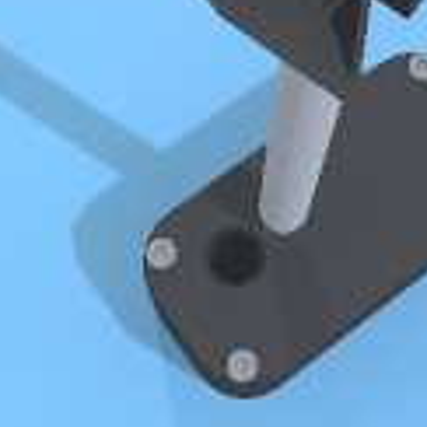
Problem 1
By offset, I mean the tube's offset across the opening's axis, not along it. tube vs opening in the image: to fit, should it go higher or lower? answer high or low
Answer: low

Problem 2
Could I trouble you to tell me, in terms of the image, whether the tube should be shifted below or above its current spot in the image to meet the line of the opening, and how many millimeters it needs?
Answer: Below, 6.9 mm

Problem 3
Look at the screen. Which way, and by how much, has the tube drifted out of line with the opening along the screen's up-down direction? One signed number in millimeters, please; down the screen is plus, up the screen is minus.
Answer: -6.9 mm

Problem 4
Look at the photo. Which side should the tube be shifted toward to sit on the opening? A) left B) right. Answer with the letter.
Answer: A

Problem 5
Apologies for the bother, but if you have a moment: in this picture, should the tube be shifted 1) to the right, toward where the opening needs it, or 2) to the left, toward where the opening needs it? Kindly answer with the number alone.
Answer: 2
